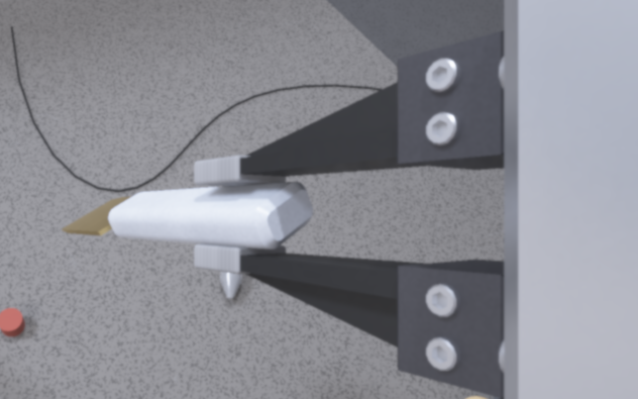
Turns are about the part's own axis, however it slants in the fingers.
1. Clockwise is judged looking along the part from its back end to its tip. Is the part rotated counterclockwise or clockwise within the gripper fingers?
counterclockwise

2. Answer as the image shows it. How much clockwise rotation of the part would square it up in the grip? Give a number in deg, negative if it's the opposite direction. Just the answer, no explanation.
+29

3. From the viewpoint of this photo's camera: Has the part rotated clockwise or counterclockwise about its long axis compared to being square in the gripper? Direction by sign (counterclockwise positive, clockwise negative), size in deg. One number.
+29
